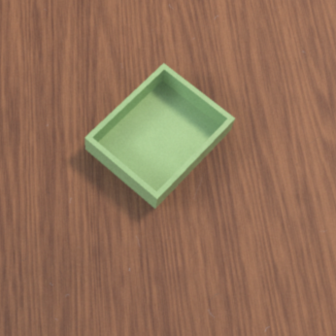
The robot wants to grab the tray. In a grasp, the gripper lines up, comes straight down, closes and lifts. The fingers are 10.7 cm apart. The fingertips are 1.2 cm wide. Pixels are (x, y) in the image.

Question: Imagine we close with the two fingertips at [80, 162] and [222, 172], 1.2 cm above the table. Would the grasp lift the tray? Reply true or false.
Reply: false
